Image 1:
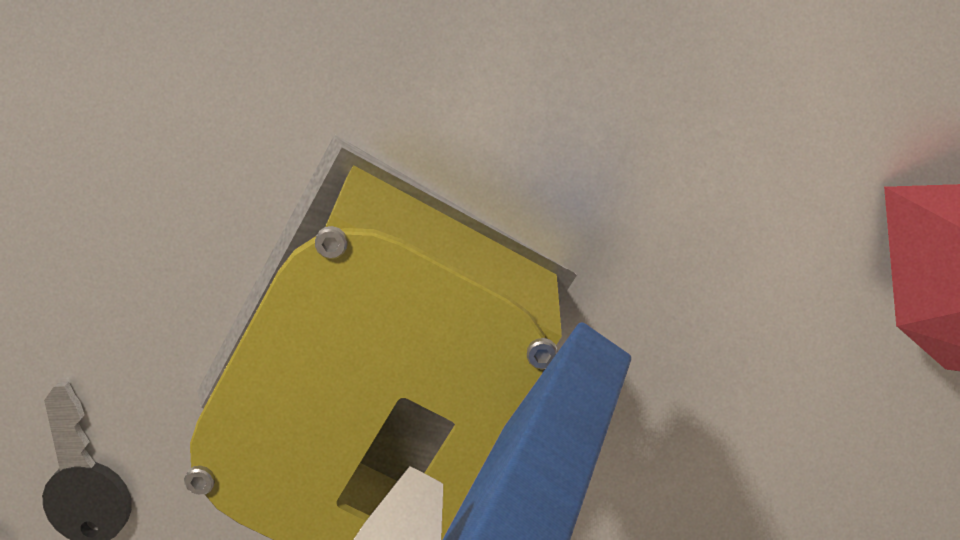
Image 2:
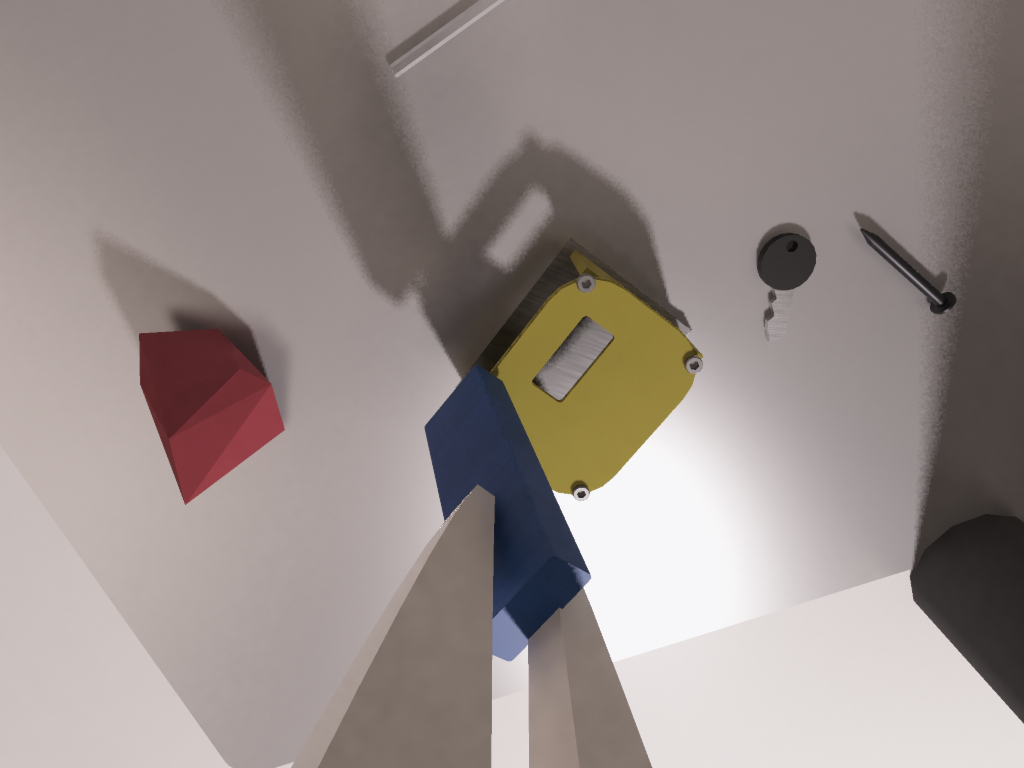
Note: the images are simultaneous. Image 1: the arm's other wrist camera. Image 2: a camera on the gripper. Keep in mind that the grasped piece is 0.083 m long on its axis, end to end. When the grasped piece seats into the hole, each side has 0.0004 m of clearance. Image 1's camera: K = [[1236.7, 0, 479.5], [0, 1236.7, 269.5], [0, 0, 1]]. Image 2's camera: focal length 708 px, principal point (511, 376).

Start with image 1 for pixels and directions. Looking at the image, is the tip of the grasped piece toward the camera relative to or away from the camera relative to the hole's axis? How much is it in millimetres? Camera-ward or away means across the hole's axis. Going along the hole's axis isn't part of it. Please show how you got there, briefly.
Image 1: tip at (566, 394), hole at (395, 465)
Image 2: tip at (463, 405), hole at (572, 360)
Let g be the gap along the axis, d the offset away from image 1's camera, and s the offset to the right in image 1
s ≈ 29.7 mm
In image 1 it looks -16.9 mm out along the axis: 0.51 g + 0.85 d - 0.11 s = -16.9
In image 2 it looks 2.3 mm out along the axis: 0.34 g - 0.82 d - 0.47 s = 2.3
Solving: g = 3.7 mm, d = -18.3 mm
Answer: Toward, 18.3 mm

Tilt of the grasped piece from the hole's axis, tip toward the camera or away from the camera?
Away

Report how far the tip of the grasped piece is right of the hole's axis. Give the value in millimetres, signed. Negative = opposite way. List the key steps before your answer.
Tip at (566, 394), hole at (395, 465)
Gap along the axis ≈ 3.6 mm
Pushed straight in, it lands at (565, 385)
Its miss has a component of 165.4 px right
Scale that way ≈ 5.58 px/mm
Offset = 165.4 / 5.58 = 29.6 mm
Answer: 29.6

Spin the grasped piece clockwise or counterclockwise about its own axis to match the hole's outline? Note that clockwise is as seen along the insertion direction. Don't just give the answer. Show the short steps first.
Across its tip, its midline runs from (540, 376) to (592, 412)
Matched to the hole, that would run from (539, 377) to (592, 411)
So it's rolled about 2° clockwise
Answer: Counterclockwise

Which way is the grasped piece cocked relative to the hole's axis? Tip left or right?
Right
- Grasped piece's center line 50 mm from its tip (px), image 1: (506, 527)
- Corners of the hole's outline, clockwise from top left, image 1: (400, 395), (458, 424), (389, 532), (333, 505)
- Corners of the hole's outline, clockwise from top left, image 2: (585, 314), (616, 337), (560, 404), (530, 382)
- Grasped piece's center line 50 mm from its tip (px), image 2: (497, 507)
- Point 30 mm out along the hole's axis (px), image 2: (585, 397)
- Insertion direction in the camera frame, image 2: [-0.03, -0.34, 0.94]
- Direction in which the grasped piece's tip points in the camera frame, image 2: [-0.22, -0.45, 0.87]
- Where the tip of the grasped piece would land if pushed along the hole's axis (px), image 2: (464, 400)
